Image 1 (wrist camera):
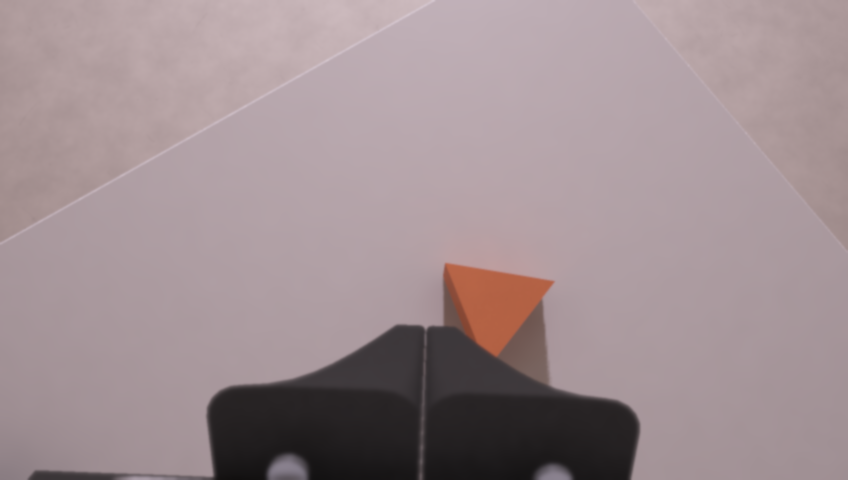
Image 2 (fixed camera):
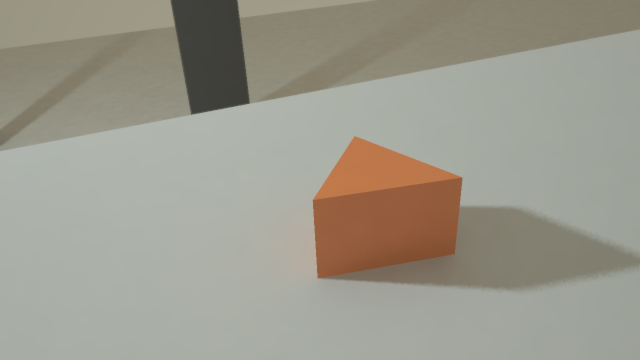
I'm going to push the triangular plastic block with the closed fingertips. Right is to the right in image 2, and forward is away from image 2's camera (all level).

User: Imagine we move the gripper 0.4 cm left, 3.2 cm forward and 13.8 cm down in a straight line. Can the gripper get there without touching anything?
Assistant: No
